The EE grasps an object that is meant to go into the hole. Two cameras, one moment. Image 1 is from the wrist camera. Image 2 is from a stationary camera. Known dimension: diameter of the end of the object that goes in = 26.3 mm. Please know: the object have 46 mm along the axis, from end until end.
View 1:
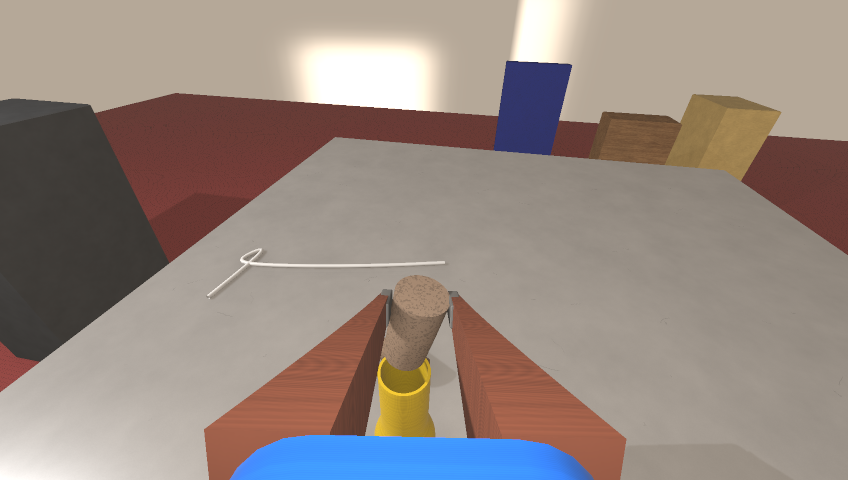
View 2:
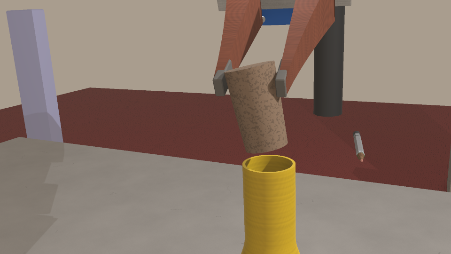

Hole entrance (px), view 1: (404, 371)
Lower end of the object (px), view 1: (404, 351)
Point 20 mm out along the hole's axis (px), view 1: (404, 348)
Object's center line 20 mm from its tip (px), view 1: (412, 328)
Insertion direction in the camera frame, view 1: [-0.03, 0.83, 0.56]
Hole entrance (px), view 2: (268, 163)
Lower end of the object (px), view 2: (266, 146)
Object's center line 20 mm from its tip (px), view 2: (259, 112)
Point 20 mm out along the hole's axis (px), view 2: (268, 129)
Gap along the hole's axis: 11.6 mm
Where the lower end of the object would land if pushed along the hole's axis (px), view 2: (267, 165)
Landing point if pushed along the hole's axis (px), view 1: (404, 364)

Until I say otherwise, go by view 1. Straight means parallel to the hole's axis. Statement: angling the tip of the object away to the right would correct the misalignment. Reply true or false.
true

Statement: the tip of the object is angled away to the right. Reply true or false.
false

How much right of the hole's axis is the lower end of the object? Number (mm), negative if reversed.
0.4

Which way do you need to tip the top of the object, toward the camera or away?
away

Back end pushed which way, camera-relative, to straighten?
Away from the camera.

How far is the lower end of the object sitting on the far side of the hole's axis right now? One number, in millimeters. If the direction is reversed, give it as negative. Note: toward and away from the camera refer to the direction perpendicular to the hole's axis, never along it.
4.2

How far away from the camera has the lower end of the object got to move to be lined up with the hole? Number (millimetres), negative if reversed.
-4.2
